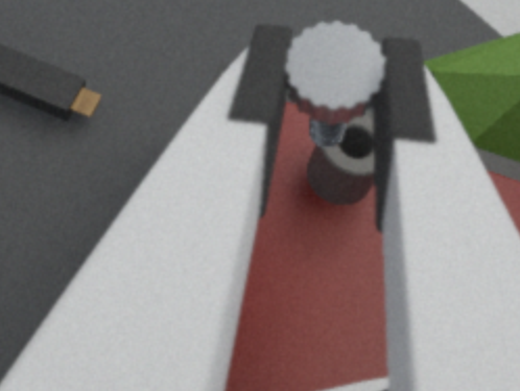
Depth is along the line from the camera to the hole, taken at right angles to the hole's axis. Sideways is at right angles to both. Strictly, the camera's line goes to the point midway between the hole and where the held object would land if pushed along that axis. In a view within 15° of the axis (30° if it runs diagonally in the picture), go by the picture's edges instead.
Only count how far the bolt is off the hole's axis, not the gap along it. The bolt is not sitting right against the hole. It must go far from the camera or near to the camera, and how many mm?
Far from the camera, by 11 mm.

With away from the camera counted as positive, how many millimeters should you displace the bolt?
11 mm

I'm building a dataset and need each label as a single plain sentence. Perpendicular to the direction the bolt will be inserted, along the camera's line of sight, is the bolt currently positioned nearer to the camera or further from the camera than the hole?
It is positioned nearer to the camera.

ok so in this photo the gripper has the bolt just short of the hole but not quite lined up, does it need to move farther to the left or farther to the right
farther to the right

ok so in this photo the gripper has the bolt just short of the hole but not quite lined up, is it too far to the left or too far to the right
too far to the left

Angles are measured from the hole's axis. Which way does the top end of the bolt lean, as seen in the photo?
Left

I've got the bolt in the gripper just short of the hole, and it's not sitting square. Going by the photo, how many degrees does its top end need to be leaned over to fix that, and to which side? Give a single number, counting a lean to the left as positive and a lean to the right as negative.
-7°

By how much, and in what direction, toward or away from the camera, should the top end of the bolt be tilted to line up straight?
8° away from the camera
